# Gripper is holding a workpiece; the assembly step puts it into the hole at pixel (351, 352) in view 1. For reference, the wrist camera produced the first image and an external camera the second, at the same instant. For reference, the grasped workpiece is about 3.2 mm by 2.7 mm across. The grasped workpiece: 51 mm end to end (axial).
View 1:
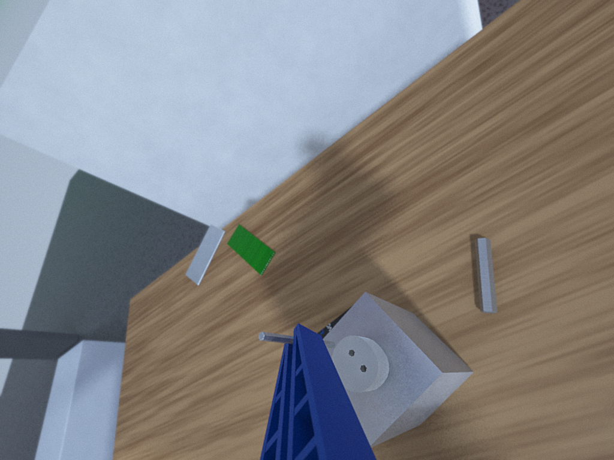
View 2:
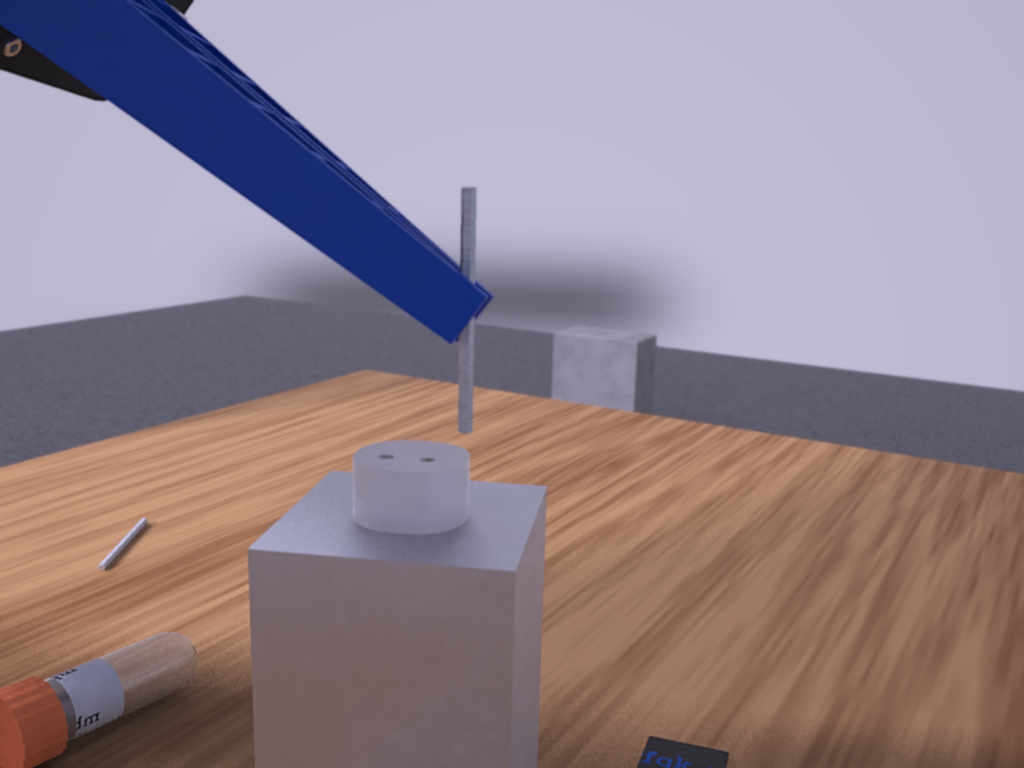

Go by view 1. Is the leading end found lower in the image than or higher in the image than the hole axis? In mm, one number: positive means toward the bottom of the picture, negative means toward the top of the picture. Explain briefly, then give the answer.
Leading end at (332, 345), hole at (351, 352)
Gap along the axis ≈ 5.6 mm
Pushed straight in, it lands at (338, 345)
Its miss has a component of 5.9 px toward the top of the picture
Scale that way ≈ 2.15 px/mm
Offset = 5.9 / 2.15 = 2.7 mm
Answer: -2.7
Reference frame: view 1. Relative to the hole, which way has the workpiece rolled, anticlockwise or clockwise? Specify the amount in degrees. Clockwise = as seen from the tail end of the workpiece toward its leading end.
Unclear from this view: somewhere between 12 deg clockwise and 16 deg anticlockwise. A closer look or another angle would help.
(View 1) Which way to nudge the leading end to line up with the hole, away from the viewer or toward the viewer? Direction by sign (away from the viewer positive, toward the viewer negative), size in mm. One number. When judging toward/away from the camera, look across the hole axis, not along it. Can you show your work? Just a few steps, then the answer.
View 1: leading end at (332, 345), hole at (351, 352)
View 2: leading end at (465, 432), hole at (427, 459)
Let g be the gap along the axis, d the offset away from view 1's camera, and s the offset downward in view 1
s ≈ -2.7 mm
In view 1 it looks 9.2 mm out along the axis: 0.46 g + 0.89 d + 0.02 s = 9.2
In view 2 it looks 5.8 mm out along the axis: 0.96 g + 0.15 d + 0.25 s = 5.8
Solving: g = 5.6 mm, d = 7.5 mm
Answer: -7.5
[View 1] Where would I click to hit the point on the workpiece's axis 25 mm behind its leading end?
(303, 341)
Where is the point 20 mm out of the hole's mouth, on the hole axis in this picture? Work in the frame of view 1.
(330, 351)
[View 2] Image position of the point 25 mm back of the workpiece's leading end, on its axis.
(467, 315)
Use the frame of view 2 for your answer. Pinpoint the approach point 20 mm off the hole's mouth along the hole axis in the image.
(428, 366)
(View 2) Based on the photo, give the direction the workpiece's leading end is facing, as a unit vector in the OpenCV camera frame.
[-0.03, 0.97, 0.22]
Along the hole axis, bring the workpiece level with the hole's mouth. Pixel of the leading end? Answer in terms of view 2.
(464, 457)
